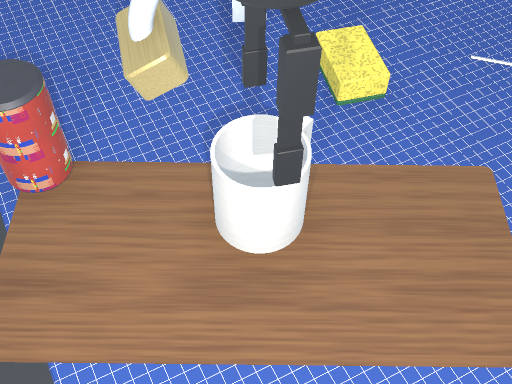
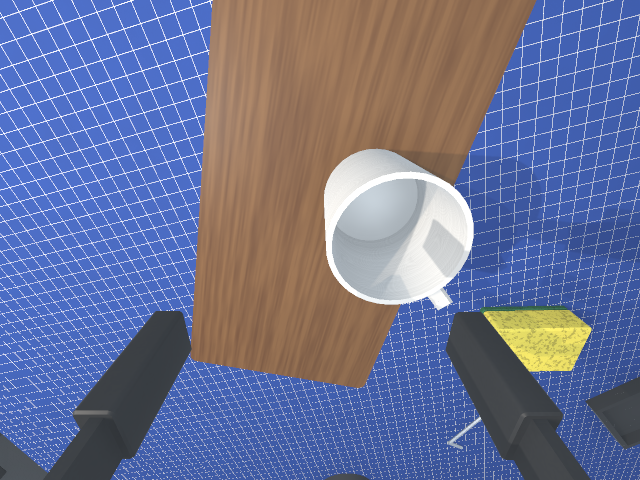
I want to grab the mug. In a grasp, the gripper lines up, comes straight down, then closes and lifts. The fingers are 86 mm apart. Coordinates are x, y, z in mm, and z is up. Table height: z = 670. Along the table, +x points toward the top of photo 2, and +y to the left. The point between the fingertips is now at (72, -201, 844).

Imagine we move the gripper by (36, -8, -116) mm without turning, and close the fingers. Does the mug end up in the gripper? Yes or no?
No

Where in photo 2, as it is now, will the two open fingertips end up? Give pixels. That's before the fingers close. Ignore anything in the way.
(265, 161) and (397, 162)

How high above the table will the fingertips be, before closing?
58 mm

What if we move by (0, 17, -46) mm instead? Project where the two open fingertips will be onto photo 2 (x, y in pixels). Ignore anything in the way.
(193, 261) and (373, 262)

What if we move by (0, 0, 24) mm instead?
(147, 398) and (488, 400)

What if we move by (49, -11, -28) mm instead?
(225, 163) and (472, 164)

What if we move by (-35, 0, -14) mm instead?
(218, 370) and (419, 371)

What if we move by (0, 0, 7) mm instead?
(179, 346) and (458, 347)
